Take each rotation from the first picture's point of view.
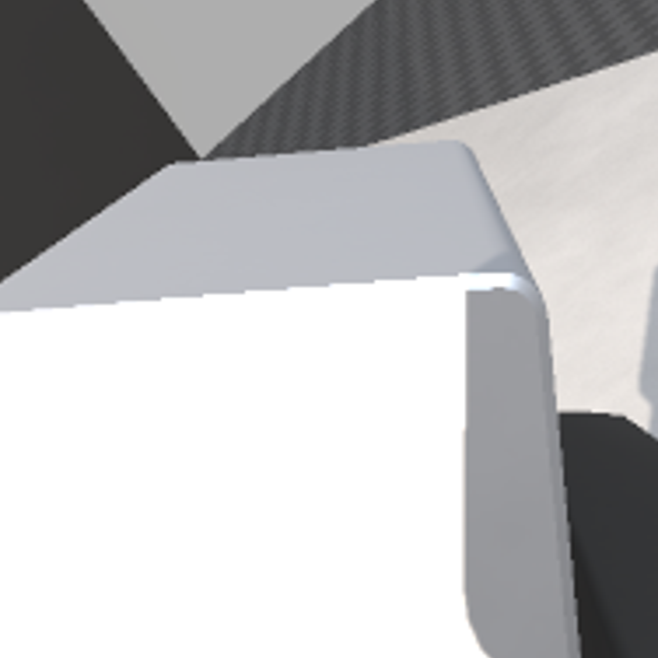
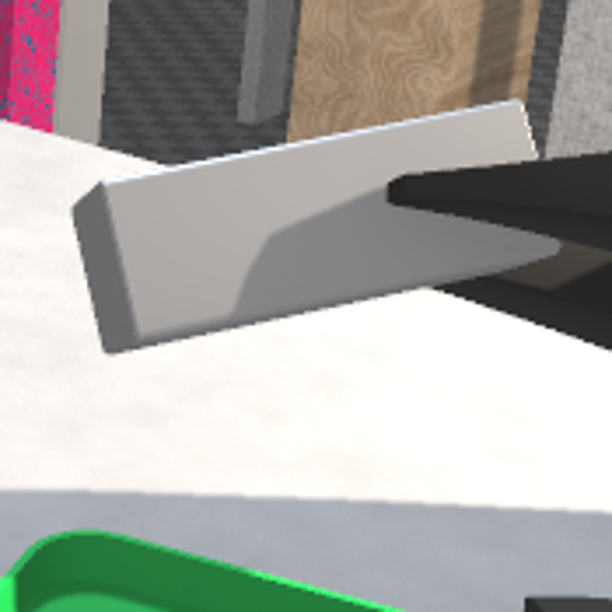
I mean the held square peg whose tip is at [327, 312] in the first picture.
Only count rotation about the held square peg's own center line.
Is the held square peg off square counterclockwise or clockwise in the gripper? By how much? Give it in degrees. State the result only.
5° counterclockwise
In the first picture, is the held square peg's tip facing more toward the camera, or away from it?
away
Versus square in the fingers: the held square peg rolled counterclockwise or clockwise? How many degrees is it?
5° counterclockwise
